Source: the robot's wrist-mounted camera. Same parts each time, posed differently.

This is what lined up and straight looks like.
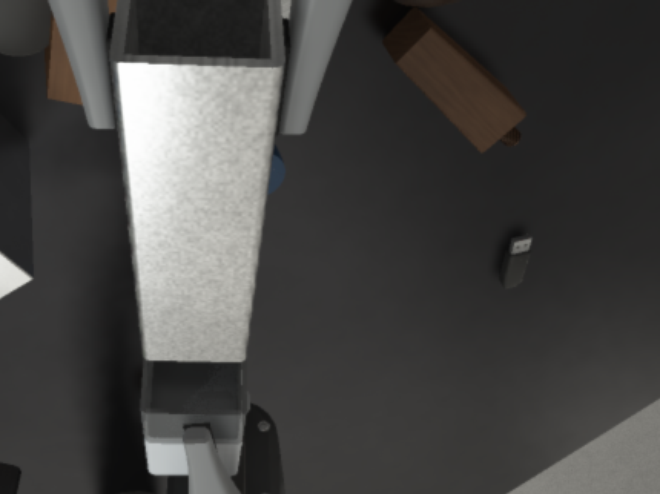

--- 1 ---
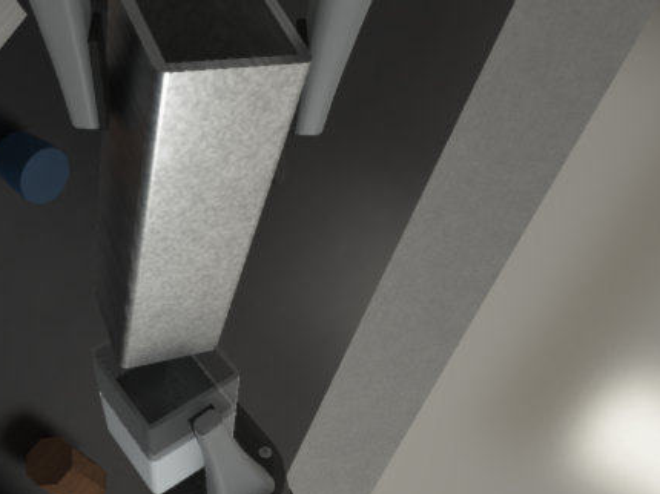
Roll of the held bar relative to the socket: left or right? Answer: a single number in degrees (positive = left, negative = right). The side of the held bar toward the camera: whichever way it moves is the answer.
15
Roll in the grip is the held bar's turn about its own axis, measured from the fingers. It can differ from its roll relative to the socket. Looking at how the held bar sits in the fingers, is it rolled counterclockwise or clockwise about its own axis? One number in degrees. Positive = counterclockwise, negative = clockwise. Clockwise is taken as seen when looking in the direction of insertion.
21

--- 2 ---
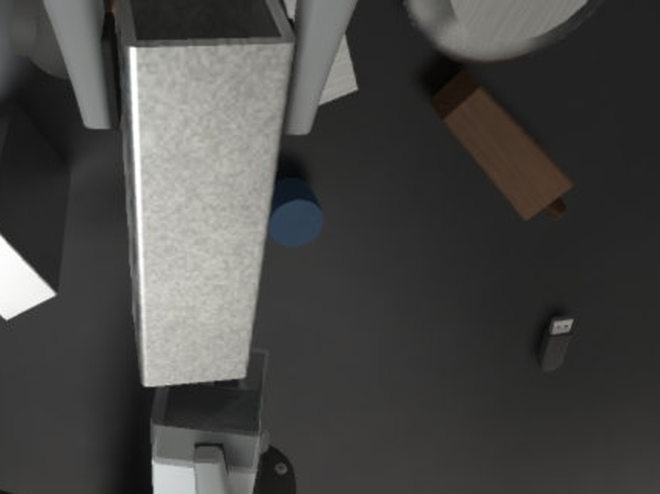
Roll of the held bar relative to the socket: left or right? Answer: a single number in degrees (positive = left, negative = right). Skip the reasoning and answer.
-15
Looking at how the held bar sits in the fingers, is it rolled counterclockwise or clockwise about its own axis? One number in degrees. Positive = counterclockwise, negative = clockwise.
9

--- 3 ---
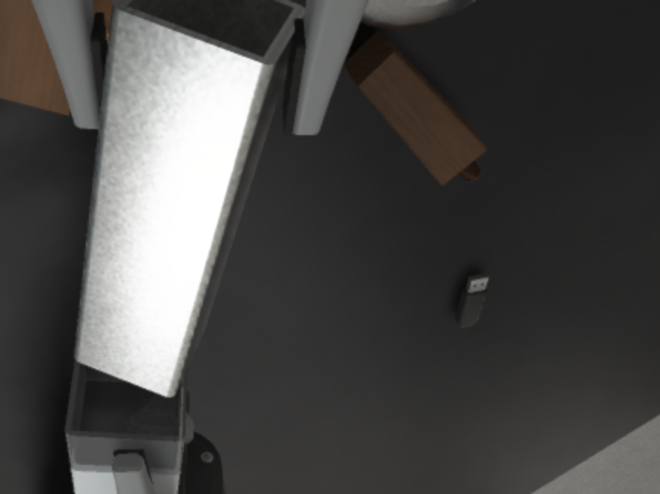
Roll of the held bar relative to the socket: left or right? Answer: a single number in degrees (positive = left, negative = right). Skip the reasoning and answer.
18
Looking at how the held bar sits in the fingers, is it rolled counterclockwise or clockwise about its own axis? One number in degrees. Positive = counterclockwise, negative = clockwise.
-17

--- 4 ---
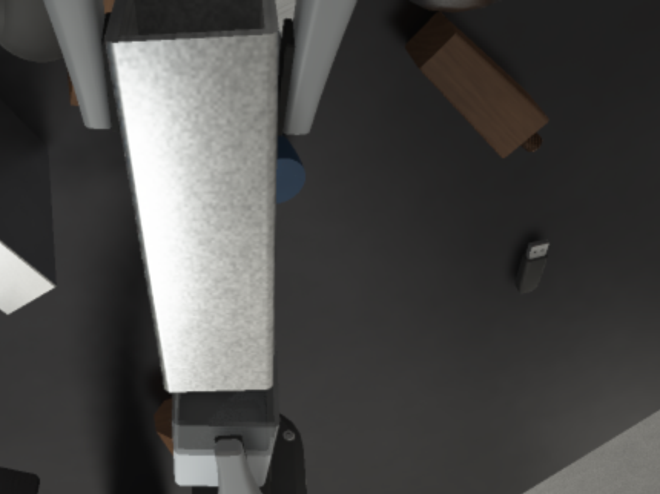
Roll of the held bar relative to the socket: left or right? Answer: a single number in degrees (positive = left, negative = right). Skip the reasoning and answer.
0
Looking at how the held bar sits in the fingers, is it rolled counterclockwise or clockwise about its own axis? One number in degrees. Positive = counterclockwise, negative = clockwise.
0

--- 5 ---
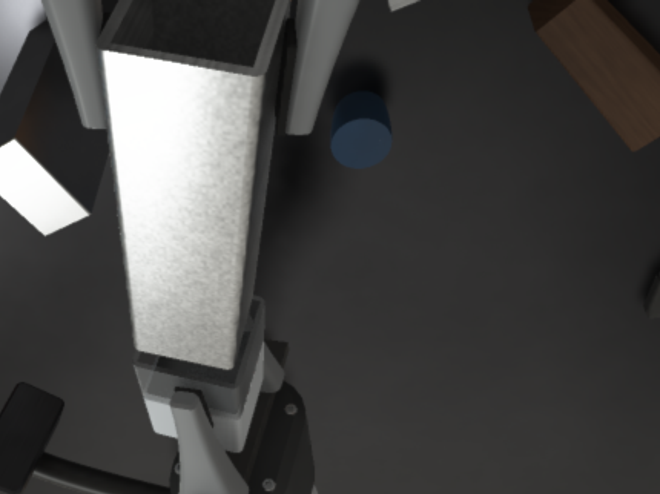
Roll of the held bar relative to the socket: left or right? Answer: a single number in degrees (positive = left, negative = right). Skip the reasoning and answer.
-3
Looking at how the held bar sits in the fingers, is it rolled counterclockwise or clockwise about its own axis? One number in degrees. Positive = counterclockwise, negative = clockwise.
-13

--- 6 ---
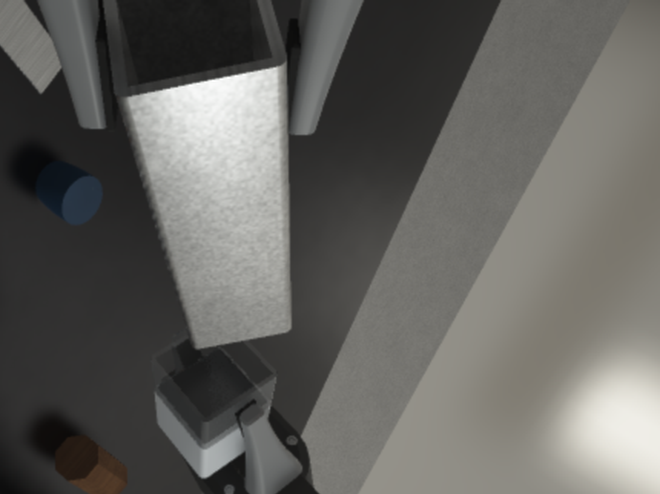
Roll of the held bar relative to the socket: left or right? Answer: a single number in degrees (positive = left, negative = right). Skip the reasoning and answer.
29
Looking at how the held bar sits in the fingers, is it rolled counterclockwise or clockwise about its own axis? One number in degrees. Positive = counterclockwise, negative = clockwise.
9

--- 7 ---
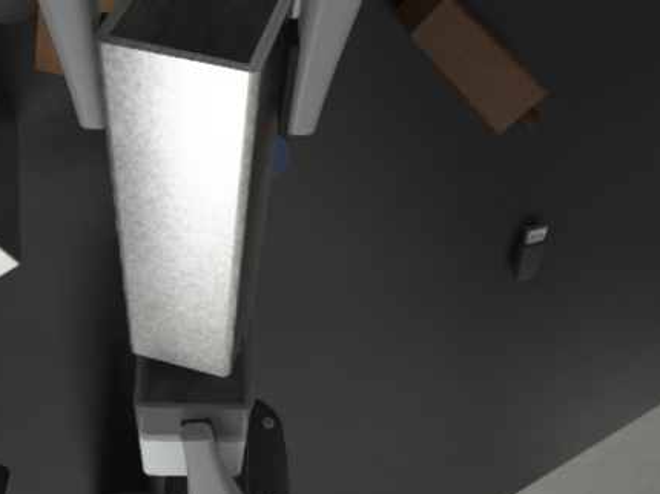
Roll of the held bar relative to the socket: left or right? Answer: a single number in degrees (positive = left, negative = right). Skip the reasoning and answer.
16
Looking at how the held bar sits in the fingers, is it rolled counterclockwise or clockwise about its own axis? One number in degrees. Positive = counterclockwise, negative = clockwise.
-16
